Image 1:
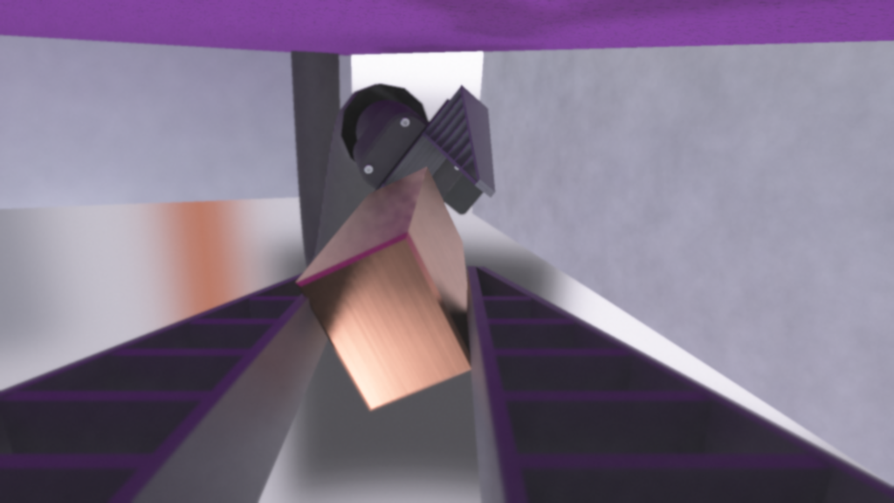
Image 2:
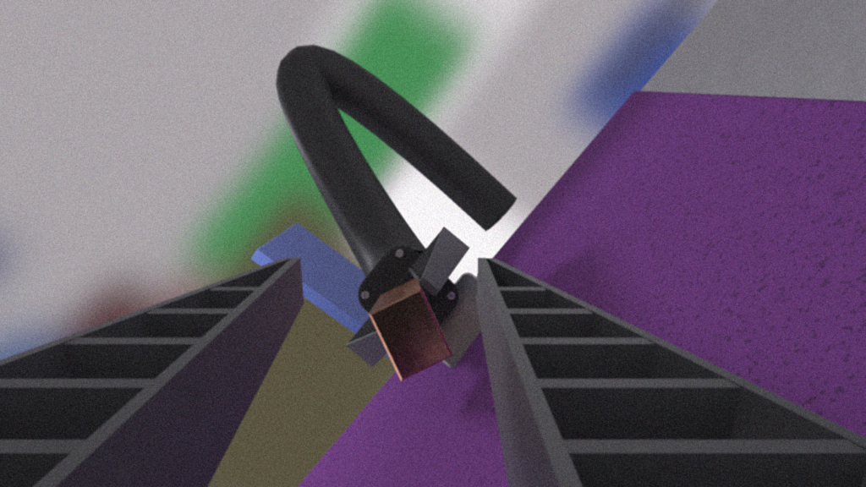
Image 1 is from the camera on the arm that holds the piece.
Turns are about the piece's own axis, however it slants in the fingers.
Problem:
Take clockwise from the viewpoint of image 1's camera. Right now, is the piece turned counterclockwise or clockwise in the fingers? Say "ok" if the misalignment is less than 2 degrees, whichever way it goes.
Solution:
Counterclockwise
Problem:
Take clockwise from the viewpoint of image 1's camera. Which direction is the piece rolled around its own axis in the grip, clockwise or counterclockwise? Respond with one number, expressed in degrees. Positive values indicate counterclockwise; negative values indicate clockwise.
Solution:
+25
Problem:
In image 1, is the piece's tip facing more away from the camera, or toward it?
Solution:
Away
